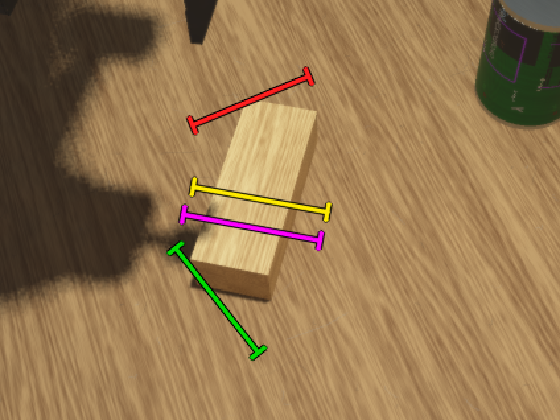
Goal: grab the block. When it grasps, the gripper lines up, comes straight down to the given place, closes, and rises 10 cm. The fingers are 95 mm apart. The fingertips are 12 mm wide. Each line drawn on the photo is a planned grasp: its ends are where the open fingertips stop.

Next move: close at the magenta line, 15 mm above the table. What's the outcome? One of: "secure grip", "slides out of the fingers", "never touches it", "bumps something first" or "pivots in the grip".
secure grip
